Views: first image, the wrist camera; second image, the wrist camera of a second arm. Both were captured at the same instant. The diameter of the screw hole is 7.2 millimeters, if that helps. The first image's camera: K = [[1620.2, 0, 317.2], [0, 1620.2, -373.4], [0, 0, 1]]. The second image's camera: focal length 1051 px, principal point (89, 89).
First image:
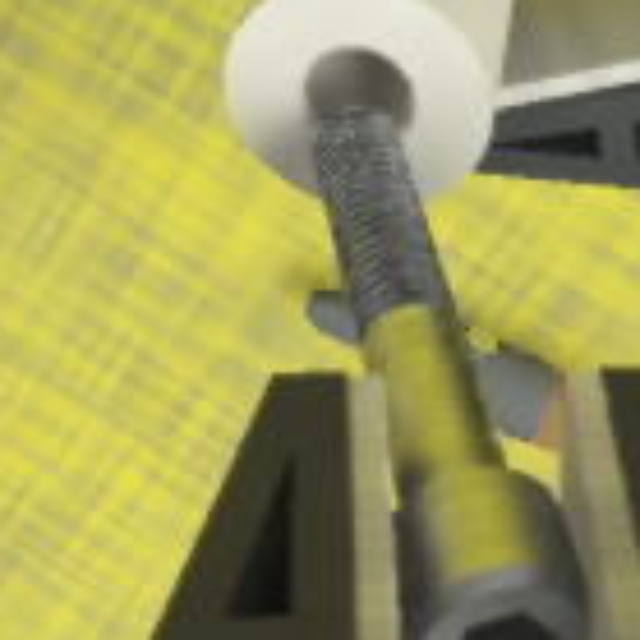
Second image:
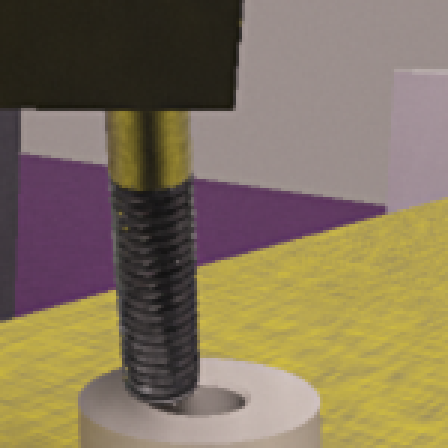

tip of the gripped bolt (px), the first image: (353, 141)
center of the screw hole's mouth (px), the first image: (356, 97)
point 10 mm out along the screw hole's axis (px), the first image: (326, 199)
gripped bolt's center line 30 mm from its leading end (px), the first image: (465, 525)
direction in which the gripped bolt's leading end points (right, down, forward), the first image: [-0.16, -0.33, 0.93]
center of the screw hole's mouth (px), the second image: (197, 396)
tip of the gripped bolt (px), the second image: (161, 380)
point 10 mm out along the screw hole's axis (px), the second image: (194, 265)
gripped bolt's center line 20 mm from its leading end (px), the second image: (149, 147)
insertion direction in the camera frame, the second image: [0.03, 1.00, 0.06]
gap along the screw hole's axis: 1.1 mm
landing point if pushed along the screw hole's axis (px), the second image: (162, 395)
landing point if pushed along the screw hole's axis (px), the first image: (356, 130)
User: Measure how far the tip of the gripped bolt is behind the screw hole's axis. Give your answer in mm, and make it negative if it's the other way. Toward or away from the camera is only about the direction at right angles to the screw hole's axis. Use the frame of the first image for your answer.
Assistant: 2.6
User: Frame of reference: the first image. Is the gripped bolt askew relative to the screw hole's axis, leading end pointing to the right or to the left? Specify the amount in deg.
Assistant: left, 20°
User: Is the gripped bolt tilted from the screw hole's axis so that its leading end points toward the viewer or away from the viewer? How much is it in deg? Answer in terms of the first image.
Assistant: away, 6°
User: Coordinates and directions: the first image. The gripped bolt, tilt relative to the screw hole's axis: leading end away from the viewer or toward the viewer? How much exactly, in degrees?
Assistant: away, 6°
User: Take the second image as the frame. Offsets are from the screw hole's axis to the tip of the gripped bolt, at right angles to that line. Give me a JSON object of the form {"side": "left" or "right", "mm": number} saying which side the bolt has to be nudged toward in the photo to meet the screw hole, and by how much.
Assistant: {"side": "right", "mm": 2.6}
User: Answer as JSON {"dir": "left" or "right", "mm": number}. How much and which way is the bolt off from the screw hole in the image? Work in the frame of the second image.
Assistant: {"dir": "left", "mm": 2.6}
